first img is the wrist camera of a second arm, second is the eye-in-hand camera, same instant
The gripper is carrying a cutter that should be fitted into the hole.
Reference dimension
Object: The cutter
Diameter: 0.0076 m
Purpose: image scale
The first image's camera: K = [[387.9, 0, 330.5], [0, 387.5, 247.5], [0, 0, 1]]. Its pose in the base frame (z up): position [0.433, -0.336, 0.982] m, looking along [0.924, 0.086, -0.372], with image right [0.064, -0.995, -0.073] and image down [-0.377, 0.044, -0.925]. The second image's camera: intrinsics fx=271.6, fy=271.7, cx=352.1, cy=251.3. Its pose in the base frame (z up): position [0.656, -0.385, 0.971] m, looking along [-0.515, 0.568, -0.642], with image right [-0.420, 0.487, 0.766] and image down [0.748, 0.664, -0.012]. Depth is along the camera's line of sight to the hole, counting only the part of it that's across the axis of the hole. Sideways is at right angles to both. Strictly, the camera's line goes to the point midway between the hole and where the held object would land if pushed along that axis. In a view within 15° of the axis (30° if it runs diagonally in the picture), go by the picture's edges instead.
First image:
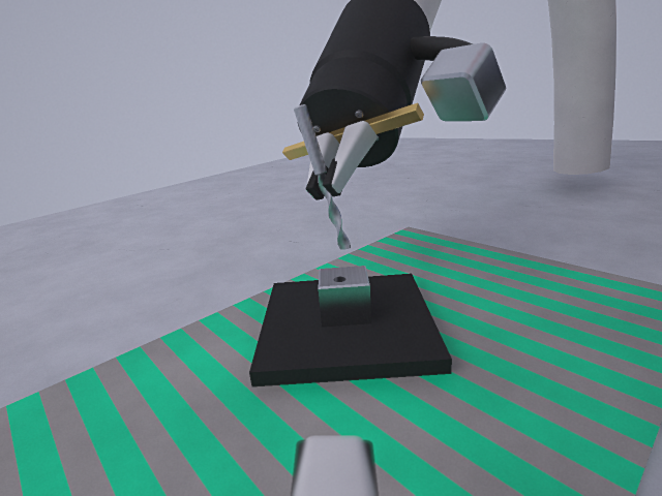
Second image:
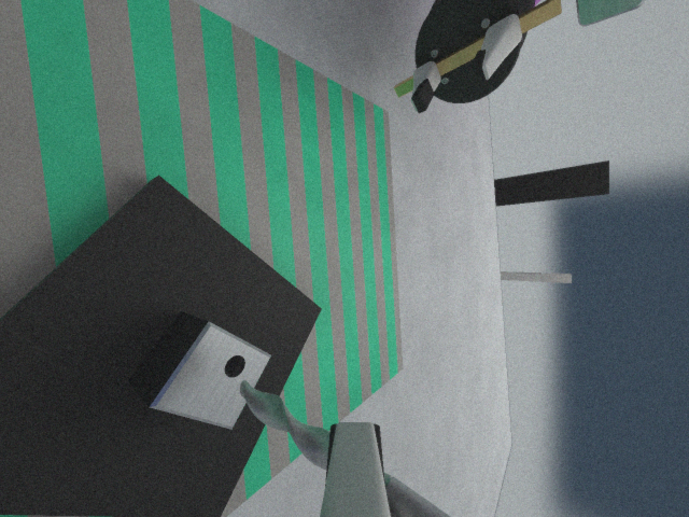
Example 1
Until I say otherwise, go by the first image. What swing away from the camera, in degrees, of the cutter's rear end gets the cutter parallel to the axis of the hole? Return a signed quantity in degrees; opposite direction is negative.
-5
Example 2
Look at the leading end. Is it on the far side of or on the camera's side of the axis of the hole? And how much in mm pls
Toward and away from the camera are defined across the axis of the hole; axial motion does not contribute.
Far side, 4 mm
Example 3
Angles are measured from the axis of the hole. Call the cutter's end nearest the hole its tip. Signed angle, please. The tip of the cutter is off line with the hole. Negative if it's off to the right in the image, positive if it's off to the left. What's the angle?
-14°
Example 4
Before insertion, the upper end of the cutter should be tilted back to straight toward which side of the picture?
Right
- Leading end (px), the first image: (345, 248)
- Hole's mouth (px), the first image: (339, 279)
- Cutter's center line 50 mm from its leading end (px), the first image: (320, 171)
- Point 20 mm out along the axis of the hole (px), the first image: (337, 250)
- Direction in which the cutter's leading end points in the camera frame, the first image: [0.30, 0.91, 0.27]
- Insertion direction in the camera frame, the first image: [0.07, 0.93, 0.37]
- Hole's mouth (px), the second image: (235, 366)
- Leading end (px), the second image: (245, 389)
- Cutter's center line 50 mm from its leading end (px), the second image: (389, 498)
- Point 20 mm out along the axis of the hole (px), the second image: (264, 382)
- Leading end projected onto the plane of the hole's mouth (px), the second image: (217, 372)
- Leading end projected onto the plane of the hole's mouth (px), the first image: (347, 276)
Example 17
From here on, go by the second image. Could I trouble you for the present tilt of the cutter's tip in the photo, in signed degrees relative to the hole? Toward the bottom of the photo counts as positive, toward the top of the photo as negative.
-4°
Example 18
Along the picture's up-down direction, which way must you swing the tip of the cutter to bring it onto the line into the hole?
Downward
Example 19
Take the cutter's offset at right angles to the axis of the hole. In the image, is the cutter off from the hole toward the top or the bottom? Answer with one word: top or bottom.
bottom
